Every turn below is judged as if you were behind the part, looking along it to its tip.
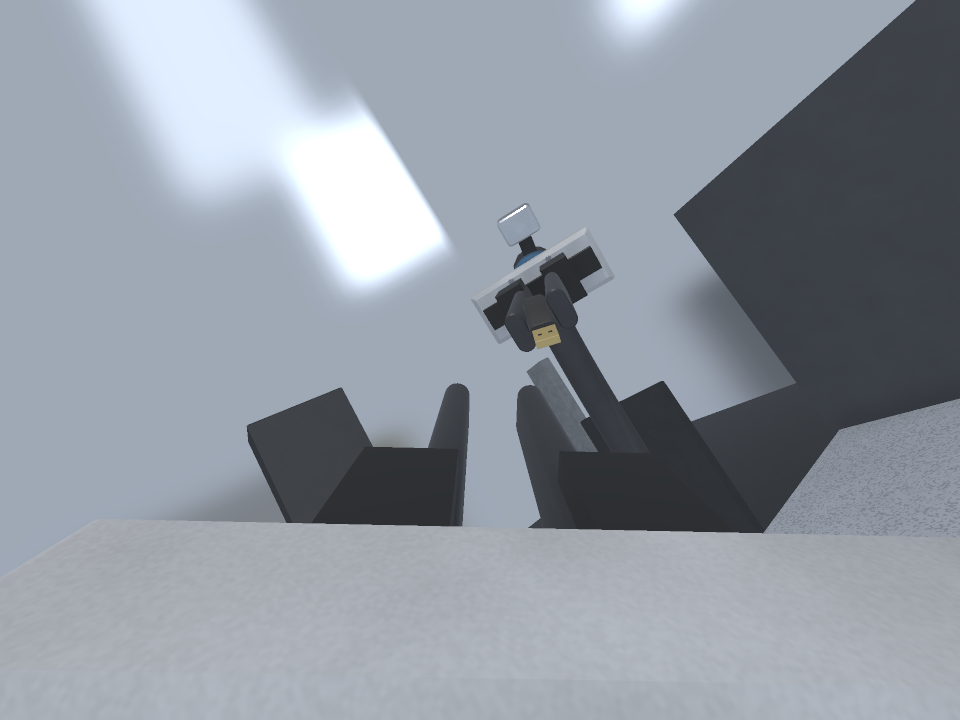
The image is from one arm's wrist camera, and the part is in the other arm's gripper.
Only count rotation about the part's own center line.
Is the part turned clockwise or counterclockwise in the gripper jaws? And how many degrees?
Counterclockwise, 14.1°
